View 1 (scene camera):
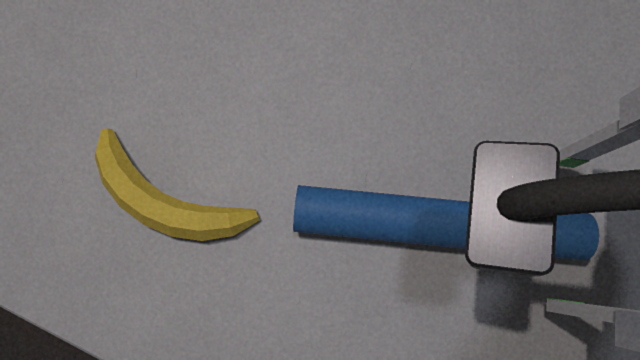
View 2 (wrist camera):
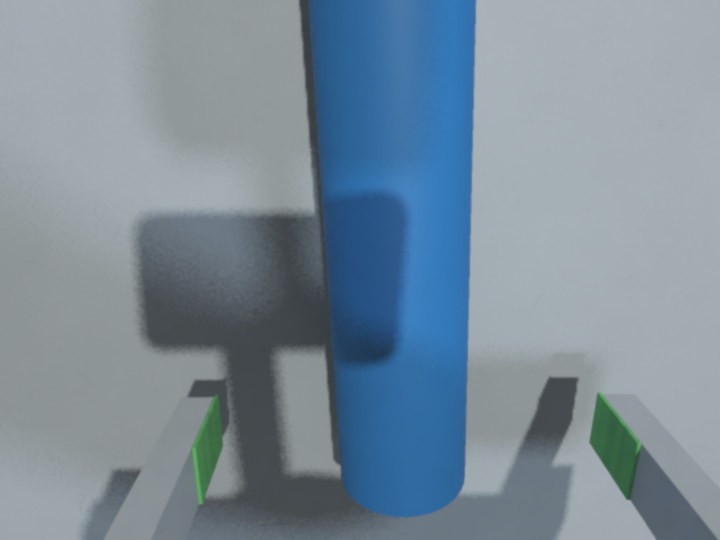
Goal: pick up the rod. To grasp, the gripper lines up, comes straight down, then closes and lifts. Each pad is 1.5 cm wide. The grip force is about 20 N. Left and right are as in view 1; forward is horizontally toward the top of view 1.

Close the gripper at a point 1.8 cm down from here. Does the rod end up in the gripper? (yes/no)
yes
